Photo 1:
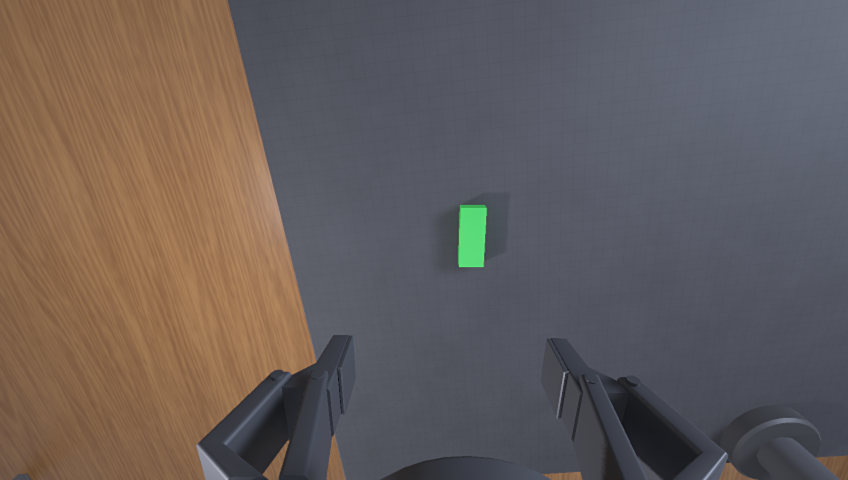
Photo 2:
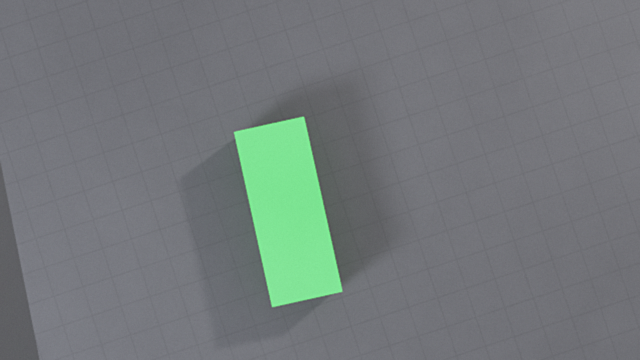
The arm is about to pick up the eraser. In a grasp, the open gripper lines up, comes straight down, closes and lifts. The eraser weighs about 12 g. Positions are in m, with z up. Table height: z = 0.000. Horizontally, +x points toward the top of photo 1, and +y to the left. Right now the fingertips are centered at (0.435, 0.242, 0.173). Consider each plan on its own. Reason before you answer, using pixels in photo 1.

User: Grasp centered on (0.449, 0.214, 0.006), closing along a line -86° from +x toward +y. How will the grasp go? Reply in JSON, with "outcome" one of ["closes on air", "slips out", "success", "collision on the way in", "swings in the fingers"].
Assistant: Open fingertips: (422, 228) and (519, 222)
Their height above the table: 0.006 m
Way in: clear.
The fingers overlap it by 0.006 m from their tips.
Width at the pads: 0.022 m
Once gripped, the pads press on it head-on.
Weight: about 12 g
Center of mass: (471, 236), 0.010 m horizontally from the middle of where it's gripped
The pads can hold that.
Answer: {"outcome": "success"}

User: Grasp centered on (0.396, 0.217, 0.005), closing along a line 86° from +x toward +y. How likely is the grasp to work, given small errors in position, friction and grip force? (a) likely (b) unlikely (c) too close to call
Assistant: Open fingertips: (418, 275) and (510, 281)
Their height above the table: 0.005 m
Way in: clear.
Between the pads: nothing. They close 0.003 m to the side of it.
Answer: b

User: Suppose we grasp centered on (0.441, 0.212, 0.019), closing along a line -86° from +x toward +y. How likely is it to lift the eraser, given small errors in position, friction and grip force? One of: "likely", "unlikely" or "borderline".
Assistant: Open fingertips: (424, 241) and (524, 235)
Their height above the table: 0.019 m
Way in: clear.
Between the pads: nothing. They close 0.007 m short of it.
Answer: unlikely

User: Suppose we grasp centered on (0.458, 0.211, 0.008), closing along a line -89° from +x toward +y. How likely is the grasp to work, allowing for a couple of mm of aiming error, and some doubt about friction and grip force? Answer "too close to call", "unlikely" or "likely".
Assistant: Open fingertips: (424, 217) and (523, 216)
Their height above the table: 0.008 m
Way in: clear.
The fingers overlap it by 0.005 m from their tips.
Width at the pads: 0.021 m
Once gripped, the pads press on it head-on.
Weight: about 12 g
Center of mass: (471, 236), 0.019 m horizontally from the middle of where it's gripped
The pads can hold that.
Answer: likely

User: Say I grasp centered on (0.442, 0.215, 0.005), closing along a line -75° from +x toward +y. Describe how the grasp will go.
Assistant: Open fingertips: (422, 243) and (516, 221)
Their height above the table: 0.005 m
Way in: clear.
The fingers overlap it by 0.007 m from their tips.
Width at the pads: 0.026 m
Once gripped, the pads press on it head-on.
Weight: about 12 g
Center of mass: (471, 236), 0.004 m horizontally from the middle of where it's gripped
The pads can hold that.
Answer: It's held firmly, and lifts cleanly.
